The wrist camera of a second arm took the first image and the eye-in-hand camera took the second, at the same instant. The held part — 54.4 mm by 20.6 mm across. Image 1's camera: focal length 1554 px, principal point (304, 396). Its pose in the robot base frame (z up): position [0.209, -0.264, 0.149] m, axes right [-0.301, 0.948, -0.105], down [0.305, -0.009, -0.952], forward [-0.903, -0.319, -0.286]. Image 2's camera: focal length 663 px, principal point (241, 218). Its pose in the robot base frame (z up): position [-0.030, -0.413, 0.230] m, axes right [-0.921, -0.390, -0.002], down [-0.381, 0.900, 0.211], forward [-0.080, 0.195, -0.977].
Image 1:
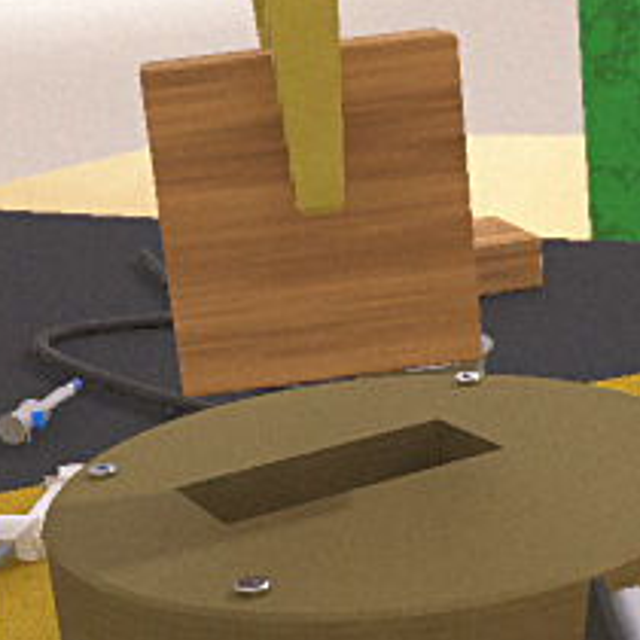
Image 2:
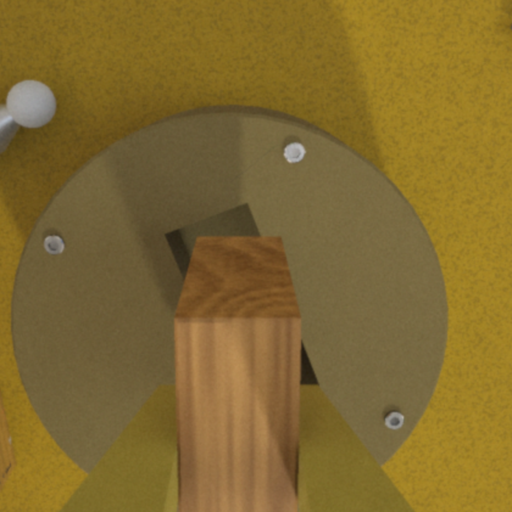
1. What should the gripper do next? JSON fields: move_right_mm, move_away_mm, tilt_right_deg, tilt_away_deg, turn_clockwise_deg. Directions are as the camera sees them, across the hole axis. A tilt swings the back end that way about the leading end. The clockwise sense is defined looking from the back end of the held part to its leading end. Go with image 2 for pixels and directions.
{"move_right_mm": 1.2, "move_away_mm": 0.2, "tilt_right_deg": 0, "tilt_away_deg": 0, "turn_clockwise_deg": -21}
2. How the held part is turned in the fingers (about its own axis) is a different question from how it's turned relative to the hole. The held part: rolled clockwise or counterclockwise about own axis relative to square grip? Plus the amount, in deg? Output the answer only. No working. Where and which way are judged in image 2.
0°
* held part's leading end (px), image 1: (328, 365)
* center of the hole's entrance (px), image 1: (340, 467)
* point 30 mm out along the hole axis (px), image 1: (324, 315)
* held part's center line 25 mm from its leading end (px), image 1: (314, 233)
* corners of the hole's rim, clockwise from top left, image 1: (173, 488), (438, 418), (505, 447), (226, 525)
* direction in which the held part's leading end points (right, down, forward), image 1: [0.11, 0.95, 0.28]
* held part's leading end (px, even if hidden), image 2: (239, 339)
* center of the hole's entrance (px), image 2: (243, 311)
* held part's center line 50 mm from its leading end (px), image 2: (238, 445)
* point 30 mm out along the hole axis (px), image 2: (244, 355)
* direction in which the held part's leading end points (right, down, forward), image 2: [0.00, -0.21, 0.98]
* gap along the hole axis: 0.0208 m
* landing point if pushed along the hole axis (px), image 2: (239, 311)
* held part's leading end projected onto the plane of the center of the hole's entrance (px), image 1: (339, 470)
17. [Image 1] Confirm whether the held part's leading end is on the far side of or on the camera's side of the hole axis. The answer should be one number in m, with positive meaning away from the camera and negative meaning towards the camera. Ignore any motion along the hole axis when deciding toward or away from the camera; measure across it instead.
-0.0012
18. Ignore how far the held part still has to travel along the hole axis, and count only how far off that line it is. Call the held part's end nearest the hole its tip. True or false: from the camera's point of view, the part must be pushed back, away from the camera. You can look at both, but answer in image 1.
True
